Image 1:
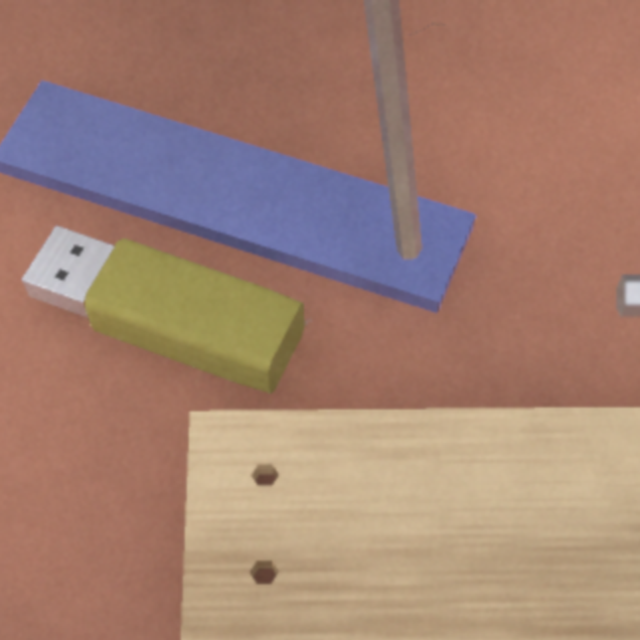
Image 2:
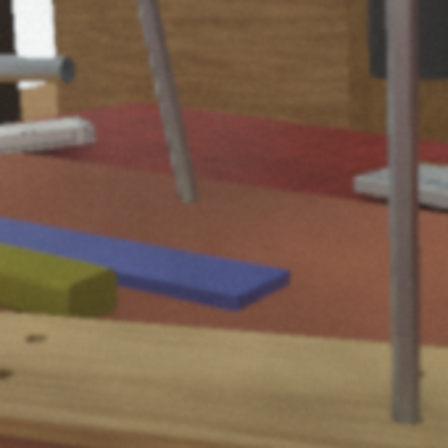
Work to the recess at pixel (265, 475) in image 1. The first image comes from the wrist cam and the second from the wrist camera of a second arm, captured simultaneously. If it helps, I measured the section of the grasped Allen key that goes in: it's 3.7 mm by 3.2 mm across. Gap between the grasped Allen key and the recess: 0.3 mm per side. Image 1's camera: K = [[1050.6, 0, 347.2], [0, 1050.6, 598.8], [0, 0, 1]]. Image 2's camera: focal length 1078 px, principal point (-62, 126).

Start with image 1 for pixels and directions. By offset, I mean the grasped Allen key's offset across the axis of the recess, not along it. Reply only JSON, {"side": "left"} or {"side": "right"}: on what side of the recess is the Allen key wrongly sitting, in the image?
{"side": "right"}

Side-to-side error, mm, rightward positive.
21 mm

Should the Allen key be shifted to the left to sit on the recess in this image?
Yes

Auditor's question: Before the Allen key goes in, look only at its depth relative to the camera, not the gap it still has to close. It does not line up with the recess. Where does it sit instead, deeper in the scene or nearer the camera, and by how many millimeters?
Deeper in the scene, 27 mm

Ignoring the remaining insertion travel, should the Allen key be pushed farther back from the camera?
No.

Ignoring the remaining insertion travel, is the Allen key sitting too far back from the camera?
Yes.

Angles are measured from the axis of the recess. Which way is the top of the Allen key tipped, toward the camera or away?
toward

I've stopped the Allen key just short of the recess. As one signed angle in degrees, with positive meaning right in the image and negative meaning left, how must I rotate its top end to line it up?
7.8°

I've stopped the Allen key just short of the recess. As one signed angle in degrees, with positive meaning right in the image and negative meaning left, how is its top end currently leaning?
-7.8°

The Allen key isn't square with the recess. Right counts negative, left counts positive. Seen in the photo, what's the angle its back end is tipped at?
7.8°
